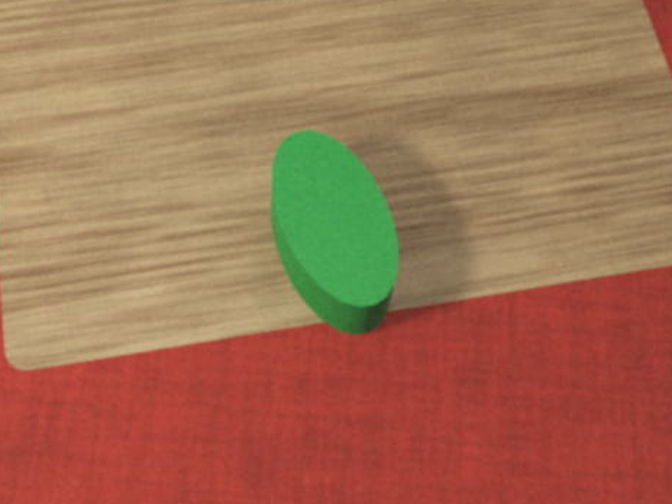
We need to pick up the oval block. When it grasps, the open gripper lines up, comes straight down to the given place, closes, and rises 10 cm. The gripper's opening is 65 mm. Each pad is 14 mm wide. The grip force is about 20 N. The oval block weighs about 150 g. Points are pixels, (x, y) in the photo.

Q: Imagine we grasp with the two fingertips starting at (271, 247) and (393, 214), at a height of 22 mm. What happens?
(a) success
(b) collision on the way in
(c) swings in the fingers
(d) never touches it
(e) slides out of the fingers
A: a
